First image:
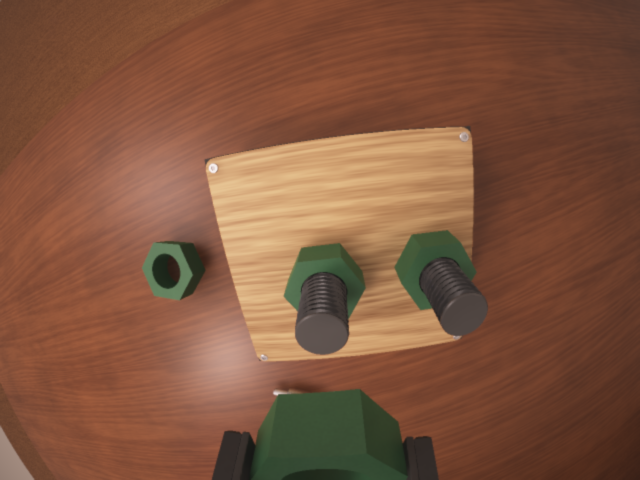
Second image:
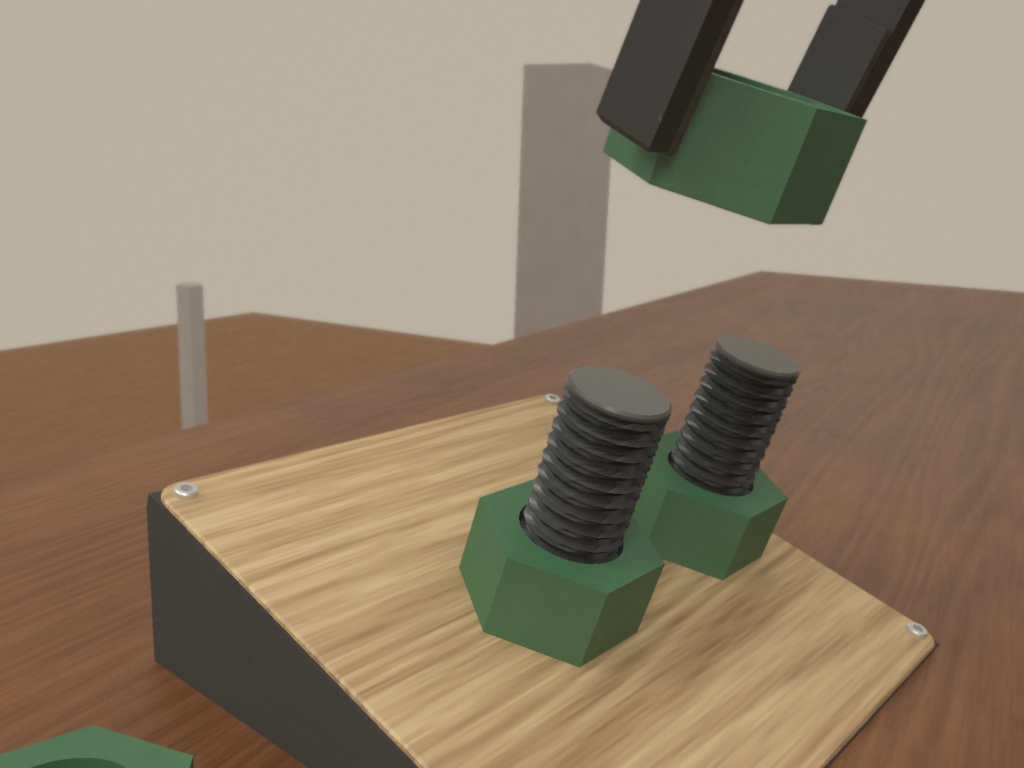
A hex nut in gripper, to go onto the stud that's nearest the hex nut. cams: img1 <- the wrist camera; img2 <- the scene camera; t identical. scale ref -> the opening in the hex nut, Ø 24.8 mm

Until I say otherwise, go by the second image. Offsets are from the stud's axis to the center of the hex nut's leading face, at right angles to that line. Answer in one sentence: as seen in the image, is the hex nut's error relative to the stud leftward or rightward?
Its error is rightward.
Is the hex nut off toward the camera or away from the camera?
away from the camera
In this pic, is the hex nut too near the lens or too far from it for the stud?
Too far
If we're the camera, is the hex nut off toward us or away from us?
away from us
